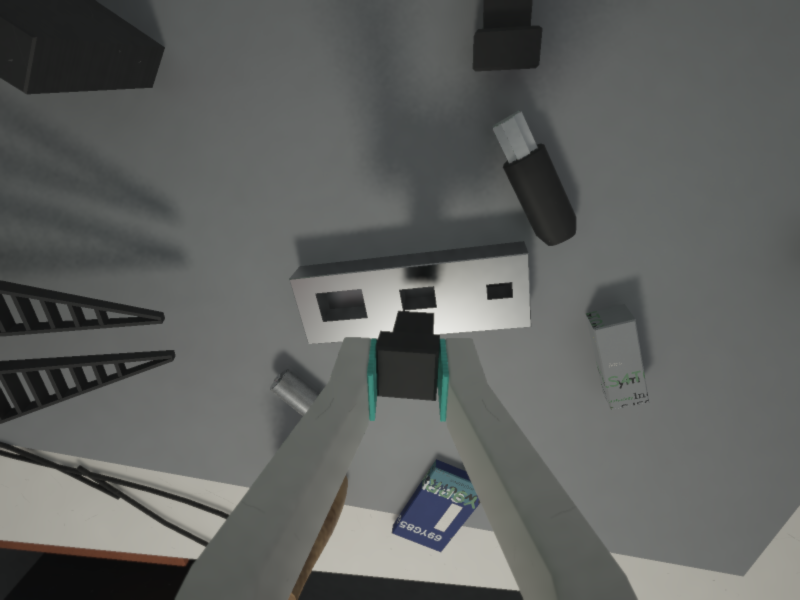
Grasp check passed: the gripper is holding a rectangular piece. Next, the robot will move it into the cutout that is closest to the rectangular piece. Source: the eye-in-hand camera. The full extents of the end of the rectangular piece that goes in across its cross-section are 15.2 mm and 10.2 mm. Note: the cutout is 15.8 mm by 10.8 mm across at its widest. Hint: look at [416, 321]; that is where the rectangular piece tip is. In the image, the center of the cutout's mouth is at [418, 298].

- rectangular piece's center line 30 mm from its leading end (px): [408, 361]
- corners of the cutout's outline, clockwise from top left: [398, 289], [434, 286], [437, 307], [402, 310]
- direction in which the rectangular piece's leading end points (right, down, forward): [0.12, -0.46, 0.88]
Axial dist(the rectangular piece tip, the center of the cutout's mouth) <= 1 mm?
no
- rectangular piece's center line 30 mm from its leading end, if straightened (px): [408, 361]
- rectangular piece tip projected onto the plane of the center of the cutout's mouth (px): [419, 304]
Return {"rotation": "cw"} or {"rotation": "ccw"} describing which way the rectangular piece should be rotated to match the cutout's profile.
{"rotation": "ccw"}
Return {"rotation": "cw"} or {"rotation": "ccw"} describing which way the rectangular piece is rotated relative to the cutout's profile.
{"rotation": "cw"}
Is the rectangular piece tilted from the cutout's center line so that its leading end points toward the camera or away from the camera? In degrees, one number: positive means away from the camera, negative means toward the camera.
0.1
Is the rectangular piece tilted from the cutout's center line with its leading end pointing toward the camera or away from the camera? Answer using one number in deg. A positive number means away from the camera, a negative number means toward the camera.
0.1
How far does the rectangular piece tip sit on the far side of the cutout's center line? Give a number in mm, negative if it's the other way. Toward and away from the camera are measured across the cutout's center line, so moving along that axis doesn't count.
2.8
